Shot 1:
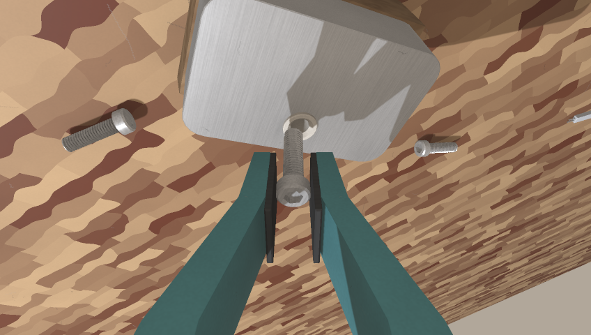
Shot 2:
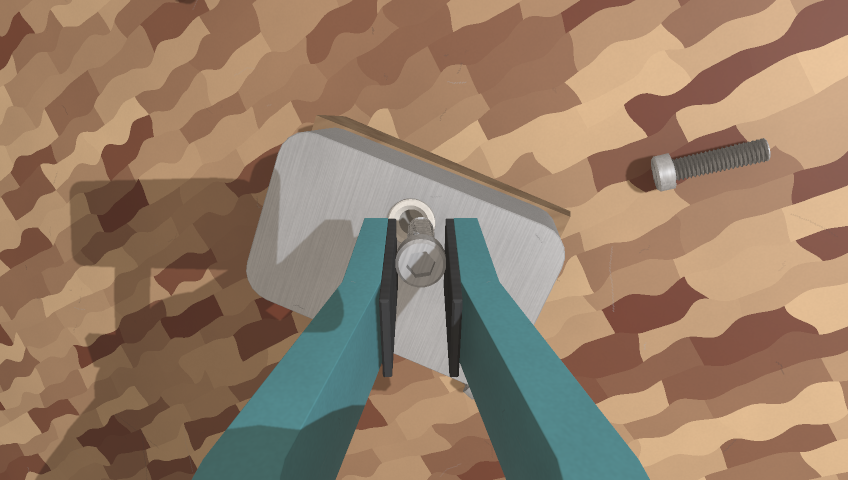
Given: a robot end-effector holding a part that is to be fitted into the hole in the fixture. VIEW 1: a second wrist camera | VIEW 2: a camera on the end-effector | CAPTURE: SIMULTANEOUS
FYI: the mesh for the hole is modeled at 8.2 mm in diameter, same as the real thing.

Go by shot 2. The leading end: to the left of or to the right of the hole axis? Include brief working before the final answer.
Leading end at (420, 228), hole at (410, 223)
Gap along the axis ≈ 4.2 mm
Pushed straight in, it lands at (422, 225)
Its miss has a component of 12.0 px right
Scale that way ≈ 3.16 px/mm
Offset = 12.0 / 3.16 = 3.8 mm
Answer: Right
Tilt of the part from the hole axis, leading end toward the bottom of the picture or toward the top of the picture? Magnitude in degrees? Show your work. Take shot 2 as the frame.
Leading end at (420, 228)
30 mm back along its center line: (420, 259)
If it were straight, that would be at (401, 257)
The difference has a component of 2.1 px toward the bottom of the picture
At about 3.85 px/mm, that's 2.1 / 3.85 = 0.5 mm
Its rear end leans asin(0.5 / 30) = 1° that way, so its leading end points toward the top of the picture
Answer: 1° up
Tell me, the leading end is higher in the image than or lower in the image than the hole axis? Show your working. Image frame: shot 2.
Leading end at (420, 228), hole at (410, 223)
Gap along the axis ≈ 4.2 mm
Pushed straight in, it lands at (422, 225)
Its miss has a component of 2.3 px toward the bottom of the picture
Scale that way ≈ 3.11 px/mm
Offset = 2.3 / 3.11 = 0.7 mm
Answer: Lower
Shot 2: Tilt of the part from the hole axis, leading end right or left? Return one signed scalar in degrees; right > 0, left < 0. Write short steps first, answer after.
Leading end at (420, 228)
30 mm back along its center line: (420, 259)
If it were straight, that would be at (401, 257)
The difference has a component of 18.6 px right
At about 3.96 px/mm, that's 18.6 / 3.96 = 4.7 mm
Its rear end leans asin(4.7 / 30) = 9° that way, so its leading end points left
Answer: -9
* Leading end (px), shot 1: (293, 134)
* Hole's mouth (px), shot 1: (300, 128)
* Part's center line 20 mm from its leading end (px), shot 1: (293, 169)
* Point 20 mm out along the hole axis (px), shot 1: (309, 161)
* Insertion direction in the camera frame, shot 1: [-0.16, -0.72, 0.68]
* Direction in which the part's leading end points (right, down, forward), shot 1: [0.00, -0.72, 0.70]
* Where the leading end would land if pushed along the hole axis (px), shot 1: (291, 128)
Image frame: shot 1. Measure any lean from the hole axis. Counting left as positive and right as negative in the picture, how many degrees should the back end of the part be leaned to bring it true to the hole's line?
-9°
